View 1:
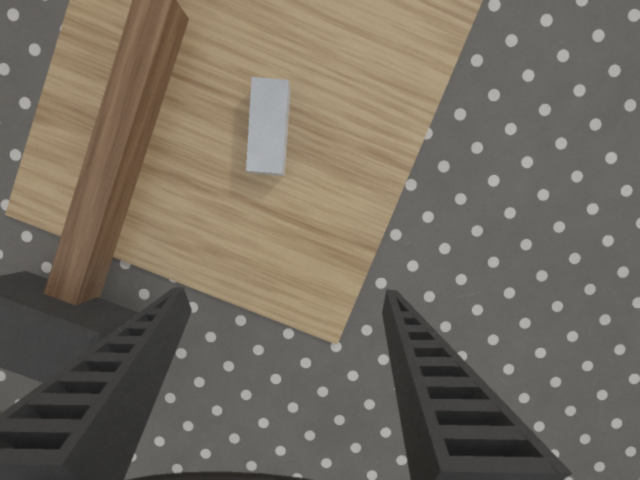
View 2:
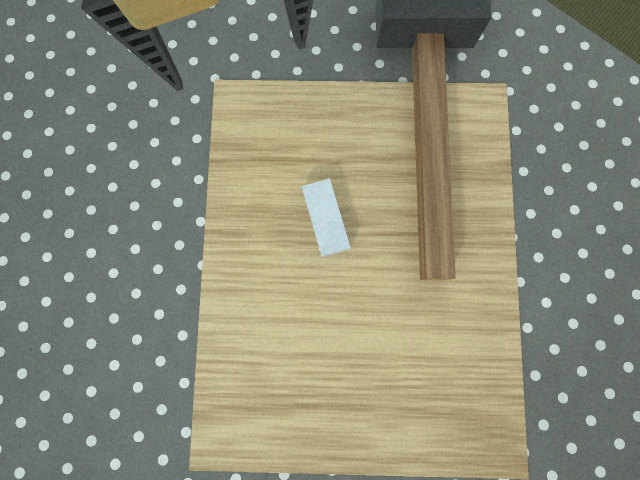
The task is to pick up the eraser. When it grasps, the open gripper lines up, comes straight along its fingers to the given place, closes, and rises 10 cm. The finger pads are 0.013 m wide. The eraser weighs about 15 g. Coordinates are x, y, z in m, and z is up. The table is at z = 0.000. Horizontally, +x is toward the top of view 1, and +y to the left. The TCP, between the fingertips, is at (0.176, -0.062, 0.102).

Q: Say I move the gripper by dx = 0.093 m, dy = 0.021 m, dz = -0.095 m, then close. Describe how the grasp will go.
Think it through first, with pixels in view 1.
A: Open fingertips: (216, 123) and (325, 124)
Their height above the table: 0.008 m
Way in: clear.
The fingers overlap it by 0.010 m from their tips.
Width at the pads: 0.024 m
Once gripped, the pads press on it head-on.
Weight: about 15 g
Center of mass: (268, 128)
The pads can hold that.
Answer: It's held firmly, and lifts cleanly.

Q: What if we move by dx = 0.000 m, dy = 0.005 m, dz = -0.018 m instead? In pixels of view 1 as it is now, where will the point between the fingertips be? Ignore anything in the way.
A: (278, 288)

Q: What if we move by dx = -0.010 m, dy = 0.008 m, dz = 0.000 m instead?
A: (263, 325)
